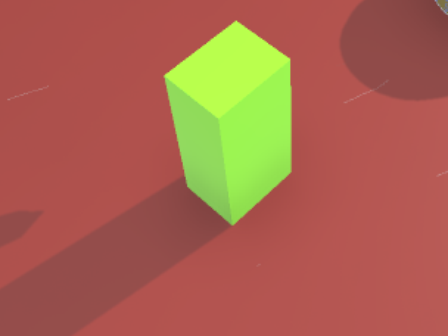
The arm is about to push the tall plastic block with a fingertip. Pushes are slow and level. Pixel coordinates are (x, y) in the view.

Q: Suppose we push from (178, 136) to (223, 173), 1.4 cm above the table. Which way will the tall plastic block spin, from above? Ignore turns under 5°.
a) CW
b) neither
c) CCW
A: c

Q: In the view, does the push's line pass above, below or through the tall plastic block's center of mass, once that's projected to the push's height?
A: Below it

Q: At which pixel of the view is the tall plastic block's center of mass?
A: (234, 129)

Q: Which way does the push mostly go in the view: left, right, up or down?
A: right
